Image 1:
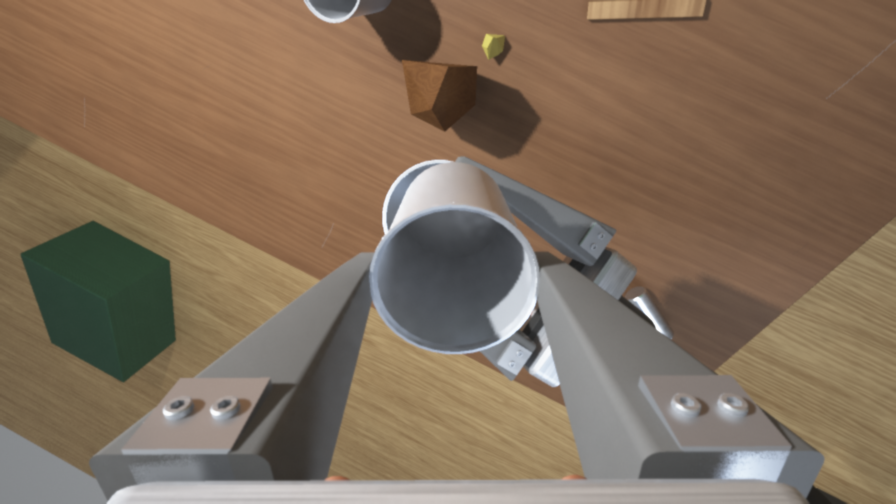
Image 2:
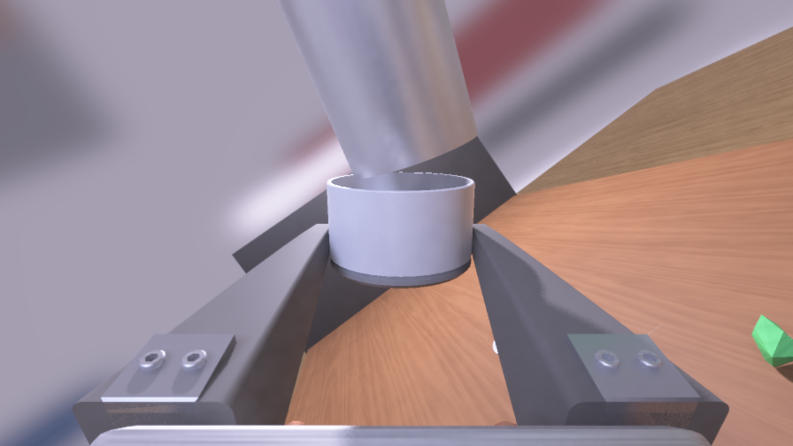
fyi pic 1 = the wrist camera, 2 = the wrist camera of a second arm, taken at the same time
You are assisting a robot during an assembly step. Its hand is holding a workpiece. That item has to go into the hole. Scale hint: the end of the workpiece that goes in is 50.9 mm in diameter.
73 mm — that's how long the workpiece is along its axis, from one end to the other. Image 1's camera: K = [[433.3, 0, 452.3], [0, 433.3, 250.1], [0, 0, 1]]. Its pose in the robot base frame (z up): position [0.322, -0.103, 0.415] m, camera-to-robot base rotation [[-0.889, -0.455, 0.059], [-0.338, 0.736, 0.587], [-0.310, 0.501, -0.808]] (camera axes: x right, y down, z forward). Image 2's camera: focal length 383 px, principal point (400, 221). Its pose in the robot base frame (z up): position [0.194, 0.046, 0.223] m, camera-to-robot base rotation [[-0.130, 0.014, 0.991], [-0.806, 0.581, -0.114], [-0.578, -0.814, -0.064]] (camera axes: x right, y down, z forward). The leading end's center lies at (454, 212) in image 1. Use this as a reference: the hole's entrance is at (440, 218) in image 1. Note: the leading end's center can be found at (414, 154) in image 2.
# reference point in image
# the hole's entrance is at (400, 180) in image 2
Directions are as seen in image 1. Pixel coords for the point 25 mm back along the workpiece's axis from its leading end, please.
(454, 232)
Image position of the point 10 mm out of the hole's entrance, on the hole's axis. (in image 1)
(443, 218)
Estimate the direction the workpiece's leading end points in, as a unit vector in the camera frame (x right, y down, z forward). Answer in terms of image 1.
[0.00, -0.42, 0.91]
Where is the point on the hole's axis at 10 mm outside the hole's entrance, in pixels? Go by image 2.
(400, 155)
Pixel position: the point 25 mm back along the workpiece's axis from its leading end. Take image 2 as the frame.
(393, 91)
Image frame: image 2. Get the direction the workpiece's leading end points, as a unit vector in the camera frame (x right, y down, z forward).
[0.33, 0.90, 0.28]
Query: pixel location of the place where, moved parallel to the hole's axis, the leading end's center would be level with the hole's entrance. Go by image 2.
(414, 181)
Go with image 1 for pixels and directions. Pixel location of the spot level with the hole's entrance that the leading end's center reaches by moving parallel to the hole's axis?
(450, 212)
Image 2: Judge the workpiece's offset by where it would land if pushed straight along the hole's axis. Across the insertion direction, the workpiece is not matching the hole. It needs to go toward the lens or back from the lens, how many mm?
Back from the lens, 2.6 mm.
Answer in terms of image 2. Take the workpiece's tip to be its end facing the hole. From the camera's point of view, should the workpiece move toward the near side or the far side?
Toward the far side.
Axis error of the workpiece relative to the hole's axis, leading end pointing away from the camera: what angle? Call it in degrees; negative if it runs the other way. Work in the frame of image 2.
4
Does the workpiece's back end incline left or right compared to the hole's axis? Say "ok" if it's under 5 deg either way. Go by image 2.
Left
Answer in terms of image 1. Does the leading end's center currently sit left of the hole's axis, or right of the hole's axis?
Right
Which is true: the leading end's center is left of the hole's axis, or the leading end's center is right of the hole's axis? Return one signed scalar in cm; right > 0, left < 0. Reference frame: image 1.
0.54
